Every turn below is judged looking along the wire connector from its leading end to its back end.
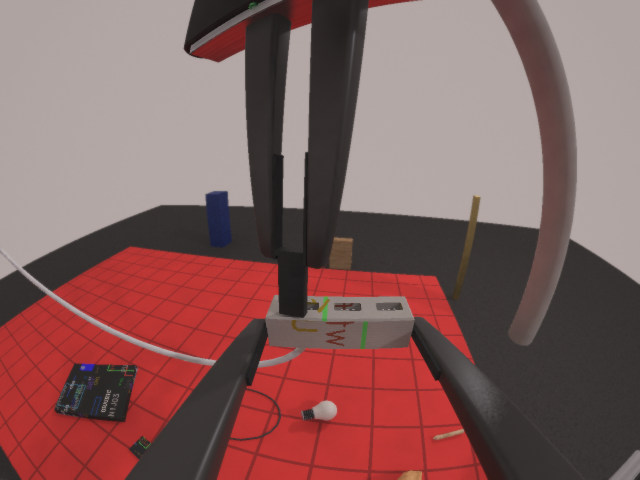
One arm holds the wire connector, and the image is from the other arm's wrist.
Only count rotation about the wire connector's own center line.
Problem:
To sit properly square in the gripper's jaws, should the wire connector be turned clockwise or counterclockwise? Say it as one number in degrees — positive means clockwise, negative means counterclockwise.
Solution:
-17
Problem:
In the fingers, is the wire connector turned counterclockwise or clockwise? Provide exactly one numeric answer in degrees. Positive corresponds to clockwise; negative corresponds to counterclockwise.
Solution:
17
